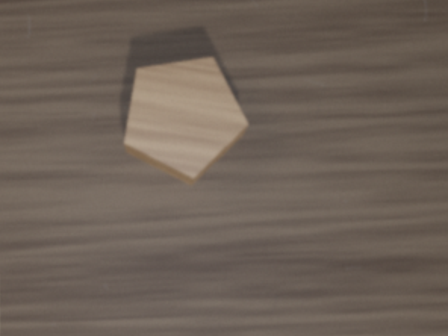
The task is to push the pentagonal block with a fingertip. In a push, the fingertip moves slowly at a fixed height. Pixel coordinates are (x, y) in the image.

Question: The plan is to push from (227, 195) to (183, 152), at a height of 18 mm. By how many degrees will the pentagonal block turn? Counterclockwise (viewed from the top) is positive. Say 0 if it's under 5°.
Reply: -26
